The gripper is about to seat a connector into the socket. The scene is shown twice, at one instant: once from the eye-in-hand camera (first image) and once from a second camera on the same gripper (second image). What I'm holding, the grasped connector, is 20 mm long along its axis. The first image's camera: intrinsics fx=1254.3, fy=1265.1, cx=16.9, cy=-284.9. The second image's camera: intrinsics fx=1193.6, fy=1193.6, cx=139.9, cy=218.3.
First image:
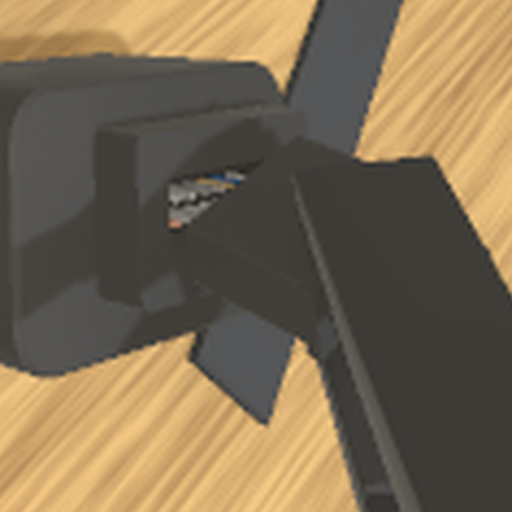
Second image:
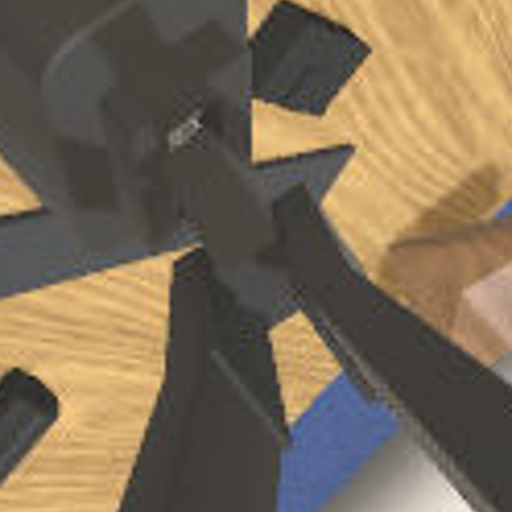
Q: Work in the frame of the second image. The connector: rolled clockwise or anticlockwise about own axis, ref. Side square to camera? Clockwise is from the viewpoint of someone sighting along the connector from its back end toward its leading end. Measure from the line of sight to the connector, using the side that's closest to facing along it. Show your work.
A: Across its leading end, its midline runs from (187, 190) to (236, 156)
Square to the camera, that would run from (186, 188) to (237, 157)
So it's rolled about 8° anticlockwise
=> anticlockwise
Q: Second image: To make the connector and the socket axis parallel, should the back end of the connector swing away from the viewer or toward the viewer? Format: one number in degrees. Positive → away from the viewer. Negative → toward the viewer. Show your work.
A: Leading end at (212, 173)
10 mm back along its center line: (244, 227)
If it were straight, that would be at (258, 219)
The difference has a component of 2.0 px toward the viewer
At about 2.64 px/mm, that's 2.0 / 2.64 = 0.8 mm
Its back end leans asin(0.8 / 10) = 5° that way, so its leading end points away from the viewer
=> 5
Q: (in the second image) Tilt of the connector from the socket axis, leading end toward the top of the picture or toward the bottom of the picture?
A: up
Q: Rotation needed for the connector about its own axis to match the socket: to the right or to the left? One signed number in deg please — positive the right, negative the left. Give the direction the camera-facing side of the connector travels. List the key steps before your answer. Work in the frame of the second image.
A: Across its leading end, its midline runs from (187, 190) to (236, 156)
Matched to the socket, that would run from (185, 185) to (238, 161)
So it's rolled about 22° to the left
=> 22
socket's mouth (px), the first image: (231, 203)
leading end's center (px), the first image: (247, 204)
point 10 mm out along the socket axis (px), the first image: (294, 213)
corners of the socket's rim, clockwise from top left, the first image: (168, 179), (285, 155), (289, 225), (171, 256)
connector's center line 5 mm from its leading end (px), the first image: (278, 219)
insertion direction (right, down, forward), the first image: [-0.67, 0.15, 0.73]
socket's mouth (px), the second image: (198, 162)
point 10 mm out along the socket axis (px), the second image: (244, 208)
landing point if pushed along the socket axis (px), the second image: (199, 161)
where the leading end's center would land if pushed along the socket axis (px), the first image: (230, 202)
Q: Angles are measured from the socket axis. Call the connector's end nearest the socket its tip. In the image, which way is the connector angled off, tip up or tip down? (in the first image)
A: Tip up
